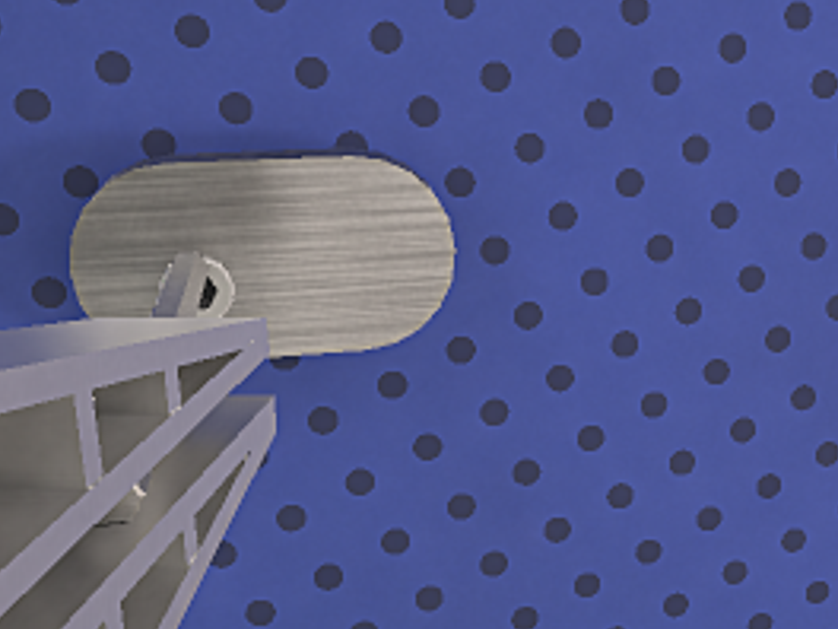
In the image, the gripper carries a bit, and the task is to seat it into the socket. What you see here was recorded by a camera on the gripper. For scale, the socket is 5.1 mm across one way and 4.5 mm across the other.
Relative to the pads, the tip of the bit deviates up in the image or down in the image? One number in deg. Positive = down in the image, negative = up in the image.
0
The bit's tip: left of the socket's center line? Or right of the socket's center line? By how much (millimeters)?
0.5 mm left
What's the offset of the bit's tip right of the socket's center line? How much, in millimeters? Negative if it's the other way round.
-0.5
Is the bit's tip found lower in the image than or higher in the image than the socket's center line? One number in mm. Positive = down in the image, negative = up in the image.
-3.1
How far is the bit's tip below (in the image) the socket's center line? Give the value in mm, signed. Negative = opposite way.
-3.1
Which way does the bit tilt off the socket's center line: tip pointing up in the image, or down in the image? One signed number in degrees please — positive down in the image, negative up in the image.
0
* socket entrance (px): (196, 291)
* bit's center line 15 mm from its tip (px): (179, 296)
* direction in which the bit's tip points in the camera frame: [-0.28, -0.27, 0.92]
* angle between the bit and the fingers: 16°
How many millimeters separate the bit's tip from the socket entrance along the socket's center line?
Hard to tell when looking along the axis: roughly 0 to 4 mm. A side view would help.
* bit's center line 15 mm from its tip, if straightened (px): (179, 296)
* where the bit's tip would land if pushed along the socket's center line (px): (189, 267)
